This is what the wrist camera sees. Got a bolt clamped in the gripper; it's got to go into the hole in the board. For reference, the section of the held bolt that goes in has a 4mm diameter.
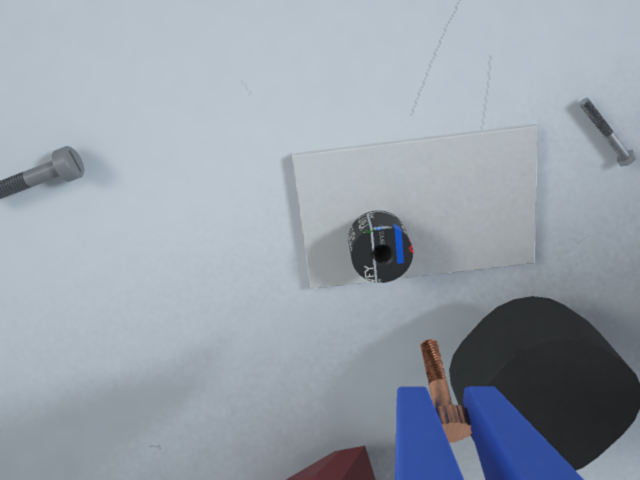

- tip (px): [428, 343]
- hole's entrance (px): [382, 255]
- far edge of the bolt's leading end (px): [430, 348]
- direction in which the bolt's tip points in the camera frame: [-0.07, -0.73, 0.68]
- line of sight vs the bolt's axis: 59°
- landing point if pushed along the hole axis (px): [402, 267]
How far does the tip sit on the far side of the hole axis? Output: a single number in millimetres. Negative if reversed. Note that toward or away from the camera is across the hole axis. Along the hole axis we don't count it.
6
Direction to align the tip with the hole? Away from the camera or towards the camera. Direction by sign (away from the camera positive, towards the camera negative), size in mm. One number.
-6
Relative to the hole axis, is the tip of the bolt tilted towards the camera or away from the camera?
towards
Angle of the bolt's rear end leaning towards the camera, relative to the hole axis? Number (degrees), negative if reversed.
-24
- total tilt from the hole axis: 25°
